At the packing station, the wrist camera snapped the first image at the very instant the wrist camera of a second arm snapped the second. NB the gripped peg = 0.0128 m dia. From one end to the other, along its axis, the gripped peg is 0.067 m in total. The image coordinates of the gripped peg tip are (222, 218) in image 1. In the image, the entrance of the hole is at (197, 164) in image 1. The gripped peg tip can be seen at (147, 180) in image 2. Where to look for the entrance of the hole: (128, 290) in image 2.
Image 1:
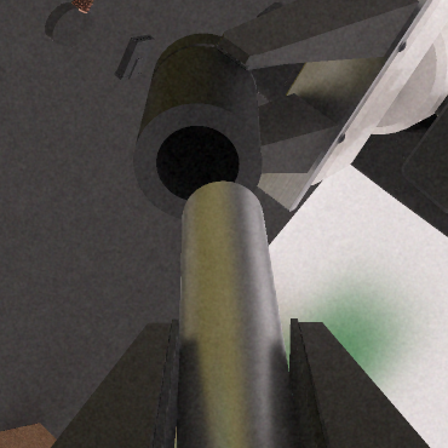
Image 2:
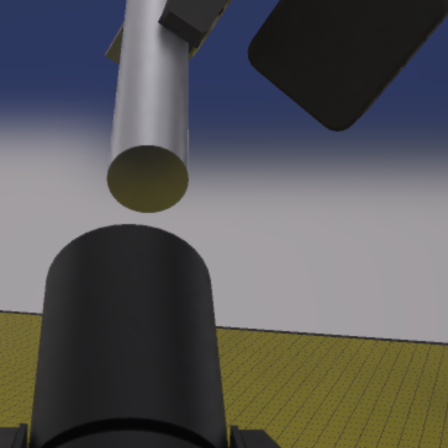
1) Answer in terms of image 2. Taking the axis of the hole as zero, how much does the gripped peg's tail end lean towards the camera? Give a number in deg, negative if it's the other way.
1.0
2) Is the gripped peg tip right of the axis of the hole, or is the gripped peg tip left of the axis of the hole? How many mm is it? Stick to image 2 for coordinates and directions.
Right, 3.1 mm
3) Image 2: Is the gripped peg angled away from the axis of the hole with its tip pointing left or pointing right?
Left
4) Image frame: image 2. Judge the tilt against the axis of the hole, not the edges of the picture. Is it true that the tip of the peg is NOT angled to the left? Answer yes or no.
no
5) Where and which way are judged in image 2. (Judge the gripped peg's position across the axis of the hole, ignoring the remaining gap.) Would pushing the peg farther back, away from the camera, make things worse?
No
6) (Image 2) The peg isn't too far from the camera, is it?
No, it isn't.
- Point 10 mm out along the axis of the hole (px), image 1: (195, 189)
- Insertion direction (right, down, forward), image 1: [0.00, -0.50, 0.86]
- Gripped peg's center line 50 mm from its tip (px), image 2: (155, 34)
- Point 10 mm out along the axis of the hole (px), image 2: (128, 246)
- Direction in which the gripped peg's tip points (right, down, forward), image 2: [-0.05, 0.70, -0.71]
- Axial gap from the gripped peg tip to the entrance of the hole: 22.2 mm
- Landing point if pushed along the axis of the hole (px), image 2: (150, 270)
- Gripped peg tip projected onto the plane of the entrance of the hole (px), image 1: (223, 160)
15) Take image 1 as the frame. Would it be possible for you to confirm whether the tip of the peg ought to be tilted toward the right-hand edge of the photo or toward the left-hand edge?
It ought to be tilted toward the right-hand edge.
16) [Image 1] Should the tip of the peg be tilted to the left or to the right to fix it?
The tip should be tilted to the right.
